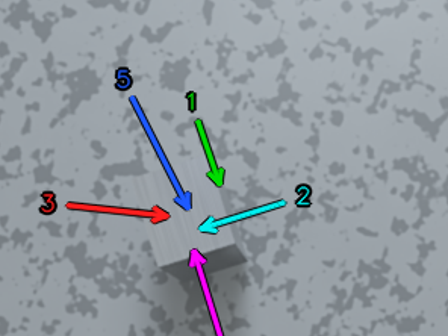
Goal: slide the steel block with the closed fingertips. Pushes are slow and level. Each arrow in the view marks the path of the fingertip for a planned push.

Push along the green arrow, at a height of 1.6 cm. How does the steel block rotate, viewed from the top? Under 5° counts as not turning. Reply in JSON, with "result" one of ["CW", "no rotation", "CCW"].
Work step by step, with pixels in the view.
The push goes from (198, 121) to (219, 183).
In the view, it goes mostly down.
The center of mass is at (194, 223).
The push's line passes right of the center of mass.
Pushing down, right of the center of mass, turns it clockwise.
Answer: {"result": "CW"}
